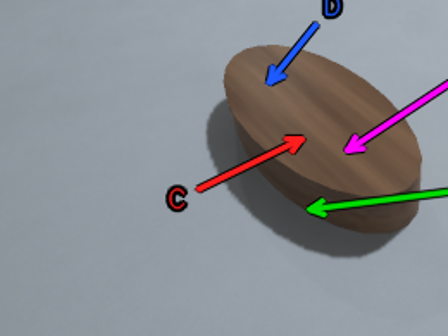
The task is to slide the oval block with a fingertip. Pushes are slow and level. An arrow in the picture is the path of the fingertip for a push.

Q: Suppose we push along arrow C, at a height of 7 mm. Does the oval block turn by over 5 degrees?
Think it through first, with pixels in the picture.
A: The push goes from (198, 189) to (301, 139).
In the picture, it goes mostly right.
The center of mass is at (315, 126). Projected to the push's height, it's at (316, 131).
The push's line passes through the center of mass.
Pushing right, through the center of mass, slides it with almost no turn.
Answer: No
